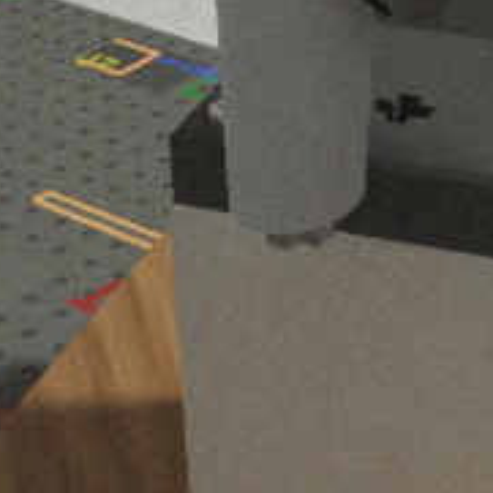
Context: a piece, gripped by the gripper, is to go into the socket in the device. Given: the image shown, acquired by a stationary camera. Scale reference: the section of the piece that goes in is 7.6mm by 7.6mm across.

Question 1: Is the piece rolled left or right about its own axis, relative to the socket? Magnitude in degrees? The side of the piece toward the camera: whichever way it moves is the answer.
Left, 14.4°

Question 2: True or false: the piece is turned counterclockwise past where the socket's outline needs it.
False

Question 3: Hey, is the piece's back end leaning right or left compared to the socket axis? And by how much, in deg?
Right, 1.2°

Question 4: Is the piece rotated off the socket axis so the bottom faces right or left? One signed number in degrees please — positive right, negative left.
-1.2

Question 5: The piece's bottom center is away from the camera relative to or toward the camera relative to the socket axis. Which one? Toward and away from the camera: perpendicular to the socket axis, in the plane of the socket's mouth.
Toward

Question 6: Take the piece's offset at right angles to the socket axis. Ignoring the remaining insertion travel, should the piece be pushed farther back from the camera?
Yes.

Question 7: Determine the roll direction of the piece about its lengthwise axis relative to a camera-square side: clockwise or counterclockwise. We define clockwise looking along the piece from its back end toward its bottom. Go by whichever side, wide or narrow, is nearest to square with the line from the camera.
Clockwise

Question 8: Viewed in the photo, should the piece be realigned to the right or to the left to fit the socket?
Right

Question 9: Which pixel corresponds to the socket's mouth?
(401, 108)

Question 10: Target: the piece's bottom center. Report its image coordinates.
(297, 232)

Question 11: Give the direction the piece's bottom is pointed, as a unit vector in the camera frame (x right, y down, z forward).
[-0.01, 0.85, 0.53]

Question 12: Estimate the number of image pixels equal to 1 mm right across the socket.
7.8

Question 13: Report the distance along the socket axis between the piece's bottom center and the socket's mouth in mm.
1.2 mm

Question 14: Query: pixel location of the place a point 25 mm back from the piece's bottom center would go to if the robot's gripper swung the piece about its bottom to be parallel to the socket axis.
(292, 22)

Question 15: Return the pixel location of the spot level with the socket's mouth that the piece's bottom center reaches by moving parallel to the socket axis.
(297, 241)
